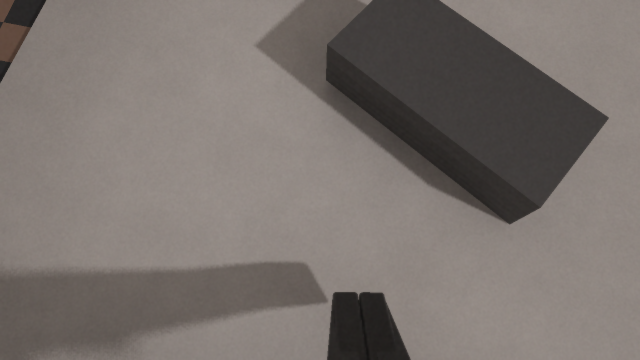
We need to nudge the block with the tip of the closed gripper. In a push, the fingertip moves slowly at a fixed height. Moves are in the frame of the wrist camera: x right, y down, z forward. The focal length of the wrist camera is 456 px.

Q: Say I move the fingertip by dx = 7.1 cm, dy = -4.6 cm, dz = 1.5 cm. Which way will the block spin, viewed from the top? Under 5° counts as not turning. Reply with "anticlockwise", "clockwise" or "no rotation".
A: anticlockwise

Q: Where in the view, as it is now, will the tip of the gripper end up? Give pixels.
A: (600, 133)
